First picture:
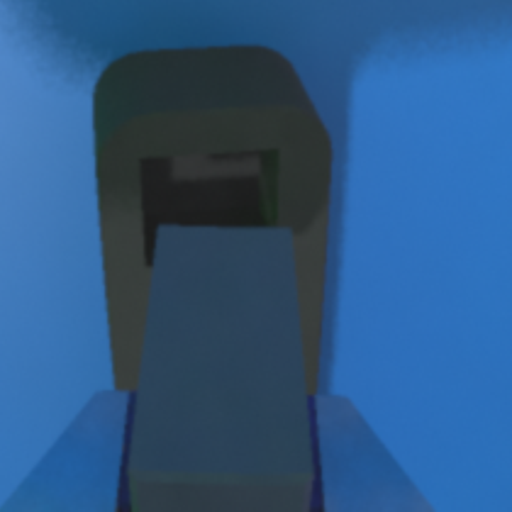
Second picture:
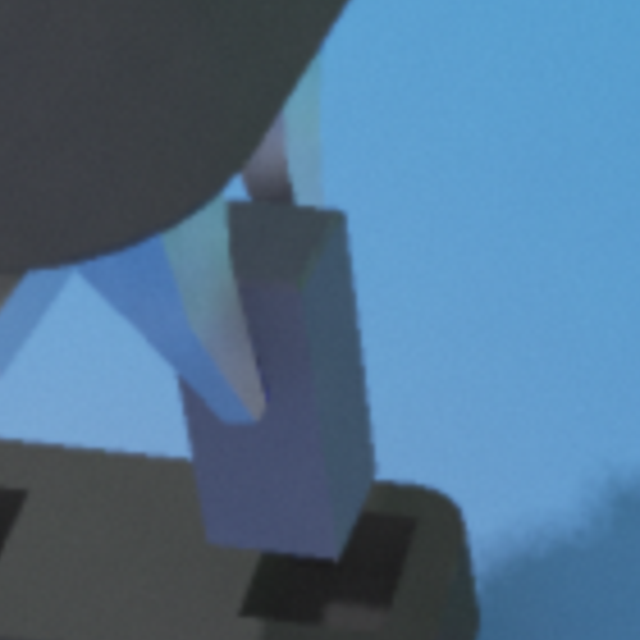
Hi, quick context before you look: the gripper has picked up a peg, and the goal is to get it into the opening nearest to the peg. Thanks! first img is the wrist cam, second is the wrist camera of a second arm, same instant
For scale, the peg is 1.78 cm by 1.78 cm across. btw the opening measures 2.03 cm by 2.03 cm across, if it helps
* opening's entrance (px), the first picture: x=210, y=210
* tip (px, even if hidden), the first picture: x=224, y=273
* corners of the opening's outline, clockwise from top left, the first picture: x=139, y=158, x=279, y=148, x=276, y=256, x=145, y=267
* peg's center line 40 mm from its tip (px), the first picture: x=220, y=495
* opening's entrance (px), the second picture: x=330, y=565
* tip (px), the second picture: x=294, y=511
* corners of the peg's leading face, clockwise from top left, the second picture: x=257, y=466, x=370, y=479, x=334, y=558, x=216, y=544
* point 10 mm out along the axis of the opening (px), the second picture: x=319, y=520
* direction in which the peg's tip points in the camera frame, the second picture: [-0.01, 0.79, 0.61]
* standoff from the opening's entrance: 11.6 mm
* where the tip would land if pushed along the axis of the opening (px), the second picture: x=307, y=564
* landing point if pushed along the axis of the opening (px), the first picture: x=212, y=227
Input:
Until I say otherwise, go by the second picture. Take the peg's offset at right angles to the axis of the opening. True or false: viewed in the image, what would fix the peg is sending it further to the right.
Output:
True
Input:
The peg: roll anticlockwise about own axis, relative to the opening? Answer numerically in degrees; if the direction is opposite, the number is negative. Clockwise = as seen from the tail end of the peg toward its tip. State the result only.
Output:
-1
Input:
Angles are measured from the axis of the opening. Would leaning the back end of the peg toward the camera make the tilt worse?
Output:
No
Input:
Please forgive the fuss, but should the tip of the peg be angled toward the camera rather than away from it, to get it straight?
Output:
No
